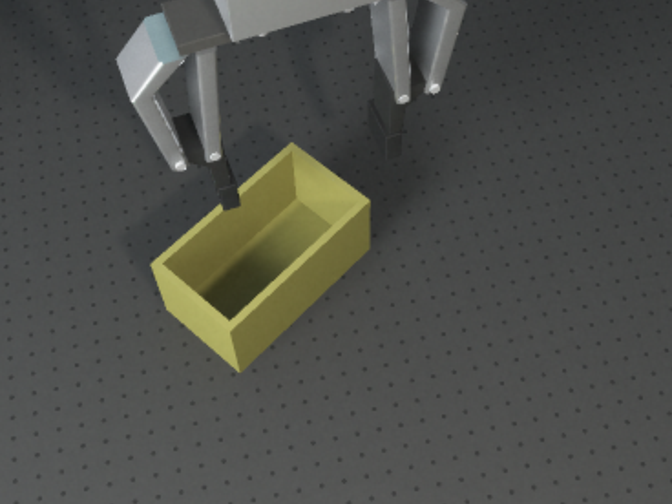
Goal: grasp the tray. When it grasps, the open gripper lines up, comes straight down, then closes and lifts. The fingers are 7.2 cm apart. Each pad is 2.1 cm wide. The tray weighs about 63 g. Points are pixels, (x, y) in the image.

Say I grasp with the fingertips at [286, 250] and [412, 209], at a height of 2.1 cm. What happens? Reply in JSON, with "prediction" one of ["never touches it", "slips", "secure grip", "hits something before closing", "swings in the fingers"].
{"prediction": "secure grip"}
